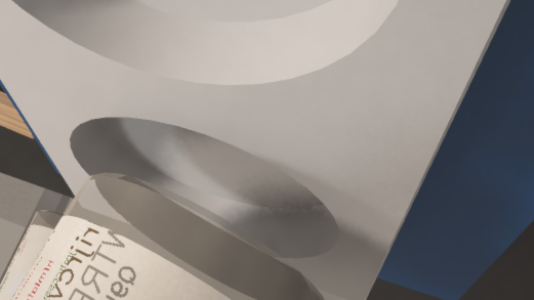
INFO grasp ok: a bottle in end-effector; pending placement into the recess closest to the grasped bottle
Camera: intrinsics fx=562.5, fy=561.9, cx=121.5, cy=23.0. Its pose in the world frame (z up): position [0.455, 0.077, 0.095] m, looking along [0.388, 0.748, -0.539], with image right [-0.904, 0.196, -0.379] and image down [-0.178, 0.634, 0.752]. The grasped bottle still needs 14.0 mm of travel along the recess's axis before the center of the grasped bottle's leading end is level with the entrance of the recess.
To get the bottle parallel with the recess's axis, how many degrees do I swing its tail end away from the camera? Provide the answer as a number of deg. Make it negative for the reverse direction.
-4

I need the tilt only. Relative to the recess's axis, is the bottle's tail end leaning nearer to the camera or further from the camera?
further

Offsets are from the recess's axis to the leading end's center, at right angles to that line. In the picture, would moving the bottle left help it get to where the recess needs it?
Yes

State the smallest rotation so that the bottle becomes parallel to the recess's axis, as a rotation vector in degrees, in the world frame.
[2, -9, 0]

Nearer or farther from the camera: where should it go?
farther
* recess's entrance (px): (194, 194)
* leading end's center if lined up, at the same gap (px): (177, 243)
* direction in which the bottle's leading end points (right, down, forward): [0.50, -0.74, 0.45]
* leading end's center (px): (201, 245)

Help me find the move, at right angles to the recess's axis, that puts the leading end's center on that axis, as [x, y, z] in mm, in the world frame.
[7.0, 5.7, 0.0]

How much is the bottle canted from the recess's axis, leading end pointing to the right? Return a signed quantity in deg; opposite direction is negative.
8

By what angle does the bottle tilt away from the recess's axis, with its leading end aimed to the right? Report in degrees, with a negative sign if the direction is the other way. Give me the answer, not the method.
8
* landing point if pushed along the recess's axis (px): (217, 193)

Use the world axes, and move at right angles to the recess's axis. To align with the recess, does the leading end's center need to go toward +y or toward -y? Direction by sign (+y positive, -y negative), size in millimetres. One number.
6
